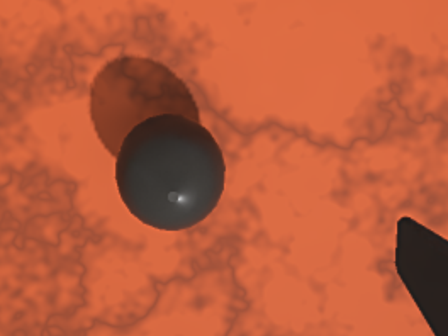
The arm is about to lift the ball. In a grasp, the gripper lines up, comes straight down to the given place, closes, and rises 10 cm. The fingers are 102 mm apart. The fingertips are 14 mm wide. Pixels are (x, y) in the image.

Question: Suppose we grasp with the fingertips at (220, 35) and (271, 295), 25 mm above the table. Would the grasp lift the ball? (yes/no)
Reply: no
